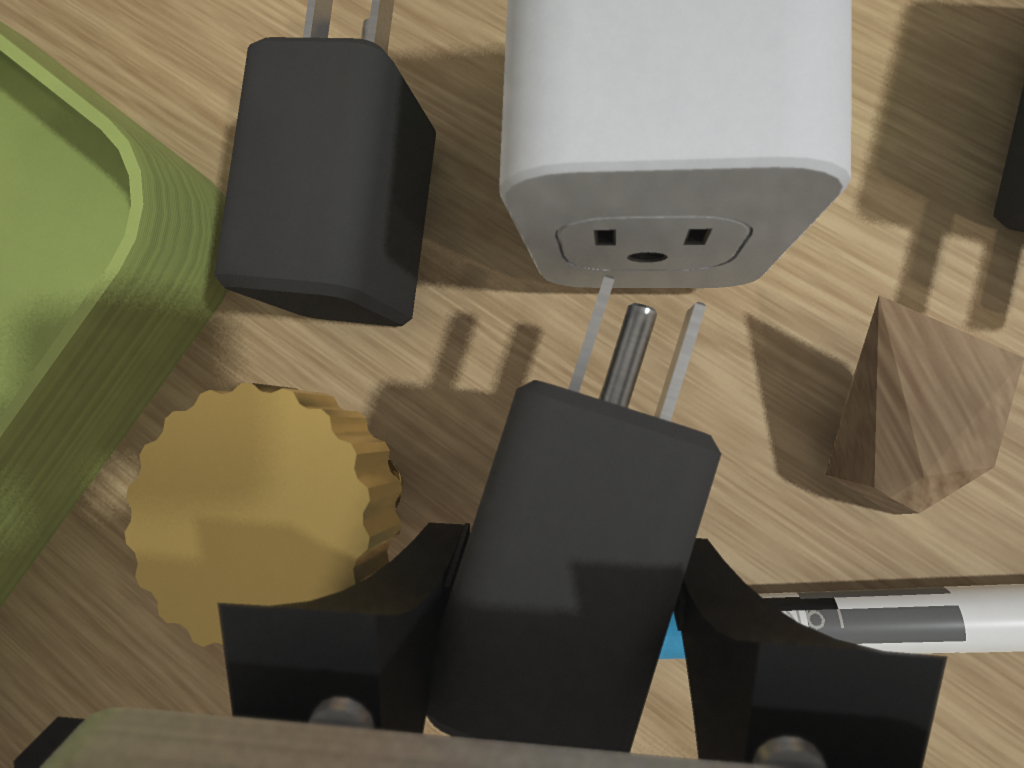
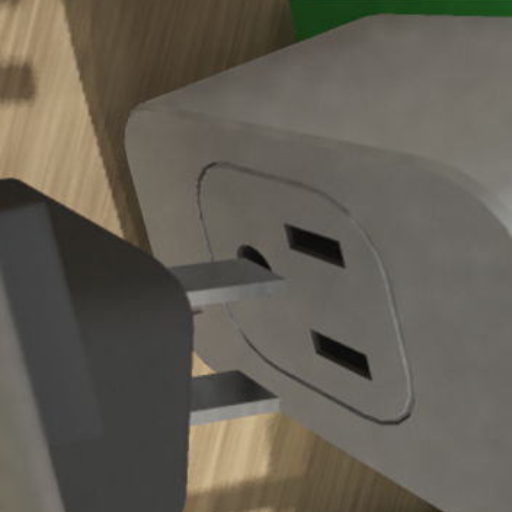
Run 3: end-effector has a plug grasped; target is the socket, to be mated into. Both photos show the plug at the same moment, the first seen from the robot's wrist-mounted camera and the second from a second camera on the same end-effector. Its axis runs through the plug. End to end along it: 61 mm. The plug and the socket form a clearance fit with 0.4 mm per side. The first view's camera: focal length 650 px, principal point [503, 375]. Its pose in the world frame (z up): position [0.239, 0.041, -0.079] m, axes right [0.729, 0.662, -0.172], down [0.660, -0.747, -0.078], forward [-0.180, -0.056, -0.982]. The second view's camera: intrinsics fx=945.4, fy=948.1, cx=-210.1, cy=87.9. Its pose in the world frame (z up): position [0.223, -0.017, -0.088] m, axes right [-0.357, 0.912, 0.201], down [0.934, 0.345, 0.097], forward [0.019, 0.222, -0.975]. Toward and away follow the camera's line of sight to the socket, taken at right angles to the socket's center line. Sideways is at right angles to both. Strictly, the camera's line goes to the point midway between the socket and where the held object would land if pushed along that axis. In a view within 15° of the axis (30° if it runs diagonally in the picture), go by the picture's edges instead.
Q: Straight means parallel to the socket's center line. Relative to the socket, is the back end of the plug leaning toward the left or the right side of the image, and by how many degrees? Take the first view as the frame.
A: Toward the left side, 15 degrees
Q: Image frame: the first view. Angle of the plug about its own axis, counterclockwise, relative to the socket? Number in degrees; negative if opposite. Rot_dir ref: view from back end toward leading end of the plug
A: -4
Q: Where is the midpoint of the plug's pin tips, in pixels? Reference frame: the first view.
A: [648, 300]
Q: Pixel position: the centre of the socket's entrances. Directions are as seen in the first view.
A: [648, 247]
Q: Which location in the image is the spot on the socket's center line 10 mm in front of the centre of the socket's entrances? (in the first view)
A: [647, 313]
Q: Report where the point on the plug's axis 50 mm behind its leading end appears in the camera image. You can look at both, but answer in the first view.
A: [545, 626]
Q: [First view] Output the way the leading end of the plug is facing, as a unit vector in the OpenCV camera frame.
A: [0.31, -0.95, 0.04]
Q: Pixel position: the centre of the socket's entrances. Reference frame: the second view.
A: [291, 285]
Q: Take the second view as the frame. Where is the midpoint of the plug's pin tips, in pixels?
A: [231, 313]
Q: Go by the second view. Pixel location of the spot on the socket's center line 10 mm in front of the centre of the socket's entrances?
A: [214, 319]
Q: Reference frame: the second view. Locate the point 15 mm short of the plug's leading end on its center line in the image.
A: [107, 330]
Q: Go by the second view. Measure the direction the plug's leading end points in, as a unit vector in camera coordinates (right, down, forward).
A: [0.97, -0.07, 0.21]
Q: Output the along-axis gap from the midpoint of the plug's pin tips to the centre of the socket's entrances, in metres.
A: 0.0080 m
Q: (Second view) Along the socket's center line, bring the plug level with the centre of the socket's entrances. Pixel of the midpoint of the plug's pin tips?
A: [292, 286]
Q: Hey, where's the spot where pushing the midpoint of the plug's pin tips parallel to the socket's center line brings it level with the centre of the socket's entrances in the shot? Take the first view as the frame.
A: [649, 247]
